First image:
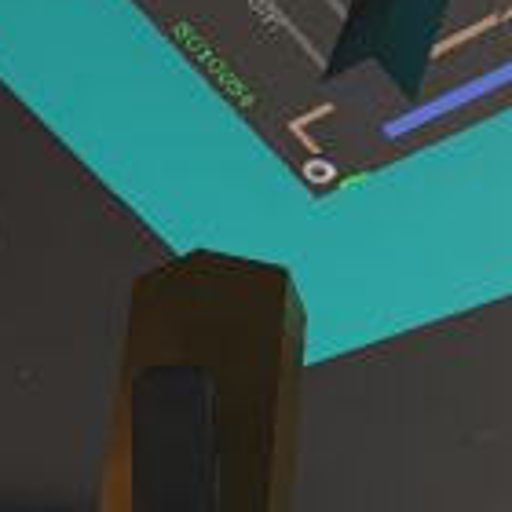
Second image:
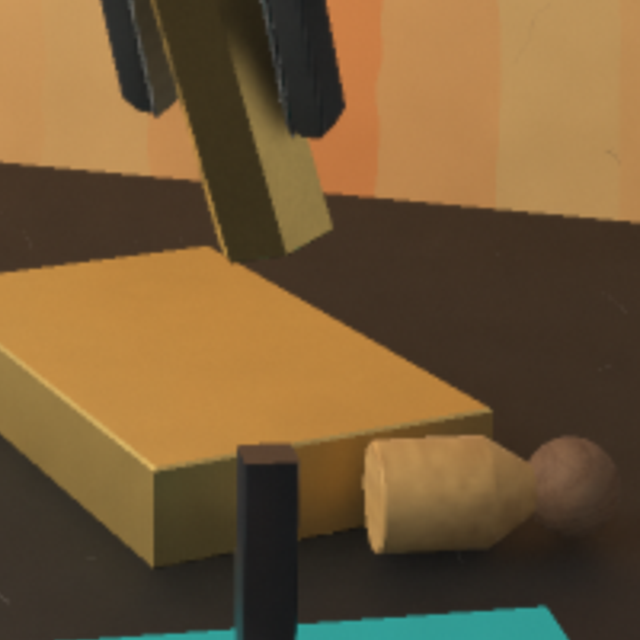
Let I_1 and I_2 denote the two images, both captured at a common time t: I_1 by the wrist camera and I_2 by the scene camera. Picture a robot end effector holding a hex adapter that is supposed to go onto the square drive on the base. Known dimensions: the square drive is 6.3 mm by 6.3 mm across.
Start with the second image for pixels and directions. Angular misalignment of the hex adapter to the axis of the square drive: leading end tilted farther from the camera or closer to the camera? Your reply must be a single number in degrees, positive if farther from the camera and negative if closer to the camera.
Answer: 3.1

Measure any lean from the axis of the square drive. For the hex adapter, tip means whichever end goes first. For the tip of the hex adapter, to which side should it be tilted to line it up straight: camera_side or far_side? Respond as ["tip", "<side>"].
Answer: ["tip", "camera_side"]

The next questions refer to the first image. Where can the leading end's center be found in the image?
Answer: (221, 293)

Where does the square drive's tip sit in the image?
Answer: (365, 97)

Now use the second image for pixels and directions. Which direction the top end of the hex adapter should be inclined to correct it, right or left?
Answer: It should be inclined to the right.

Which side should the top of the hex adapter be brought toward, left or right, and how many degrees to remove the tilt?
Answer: Right, 15.9°

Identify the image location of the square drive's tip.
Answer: (268, 453)

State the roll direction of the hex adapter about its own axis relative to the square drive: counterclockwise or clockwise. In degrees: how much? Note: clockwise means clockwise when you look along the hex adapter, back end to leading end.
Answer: 29.8° counterclockwise

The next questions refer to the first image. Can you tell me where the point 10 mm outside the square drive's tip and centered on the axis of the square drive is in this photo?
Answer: (338, 171)

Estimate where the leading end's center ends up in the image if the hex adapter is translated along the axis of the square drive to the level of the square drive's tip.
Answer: (295, 113)

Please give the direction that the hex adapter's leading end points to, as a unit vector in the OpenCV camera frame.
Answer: [0.14, -0.88, 0.45]

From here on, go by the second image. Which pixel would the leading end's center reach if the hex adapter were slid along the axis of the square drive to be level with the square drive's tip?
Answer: (274, 432)

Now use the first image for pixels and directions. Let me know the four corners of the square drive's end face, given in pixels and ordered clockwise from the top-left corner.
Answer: (315, 87), (371, 56), (416, 107), (358, 136)

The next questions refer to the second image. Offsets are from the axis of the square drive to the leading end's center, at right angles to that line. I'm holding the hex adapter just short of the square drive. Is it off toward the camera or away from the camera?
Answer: It's off away from the camera.

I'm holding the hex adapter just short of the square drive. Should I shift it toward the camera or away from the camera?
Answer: I should shift it toward the camera.

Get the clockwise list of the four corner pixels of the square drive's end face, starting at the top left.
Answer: (236, 445), (290, 442), (300, 461), (245, 464)

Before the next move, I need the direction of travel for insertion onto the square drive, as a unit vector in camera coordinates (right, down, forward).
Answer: [-0.02, 1.00, 0.08]

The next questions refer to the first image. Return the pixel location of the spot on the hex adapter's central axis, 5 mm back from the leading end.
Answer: (215, 347)

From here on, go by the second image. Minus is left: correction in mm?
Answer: -1 mm

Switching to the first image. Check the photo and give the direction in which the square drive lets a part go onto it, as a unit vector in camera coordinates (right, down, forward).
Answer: [0.35, -0.74, 0.57]

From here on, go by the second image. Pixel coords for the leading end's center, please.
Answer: (276, 239)
